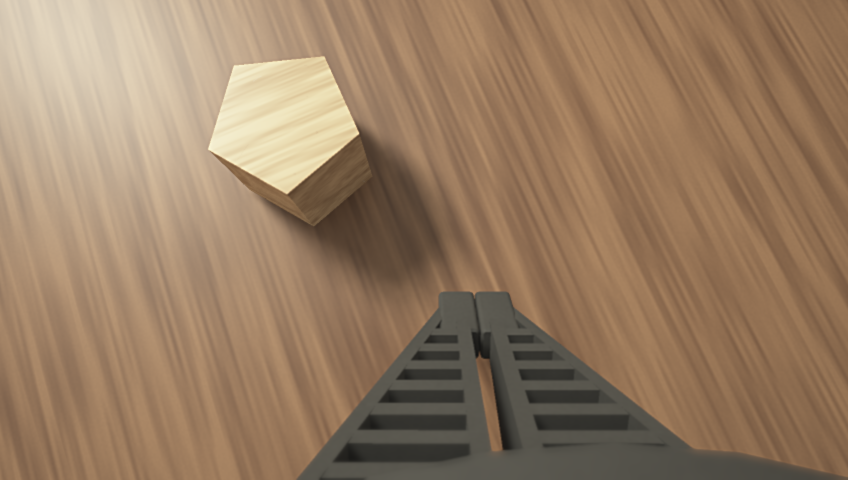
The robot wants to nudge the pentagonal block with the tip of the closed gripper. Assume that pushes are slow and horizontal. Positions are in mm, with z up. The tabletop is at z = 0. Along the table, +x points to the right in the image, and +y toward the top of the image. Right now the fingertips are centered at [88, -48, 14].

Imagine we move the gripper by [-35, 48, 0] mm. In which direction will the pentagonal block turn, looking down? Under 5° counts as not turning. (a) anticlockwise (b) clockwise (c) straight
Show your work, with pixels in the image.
The push goes from [473, 304] to [334, 119].
In the image, it goes mostly up.
The center of mass is at [297, 143].
The push's line passes right of the center of mass.
Pushing up, right of the center of mass, turns it counterclockwise.
Answer: a
